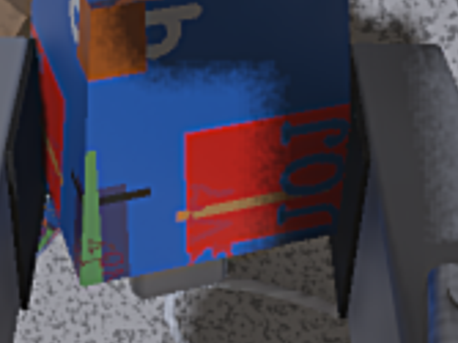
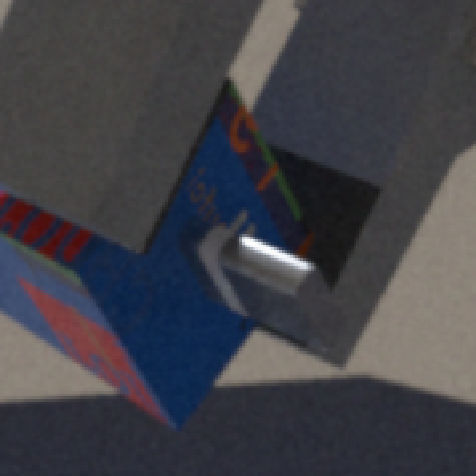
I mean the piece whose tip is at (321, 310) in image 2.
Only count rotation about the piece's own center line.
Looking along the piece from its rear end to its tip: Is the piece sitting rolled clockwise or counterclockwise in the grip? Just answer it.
Counterclockwise

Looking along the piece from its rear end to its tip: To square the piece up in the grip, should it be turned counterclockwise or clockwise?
Clockwise

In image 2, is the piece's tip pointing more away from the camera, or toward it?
Toward

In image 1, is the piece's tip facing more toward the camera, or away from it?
Away

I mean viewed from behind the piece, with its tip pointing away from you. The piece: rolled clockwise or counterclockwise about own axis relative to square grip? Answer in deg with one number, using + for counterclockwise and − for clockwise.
19
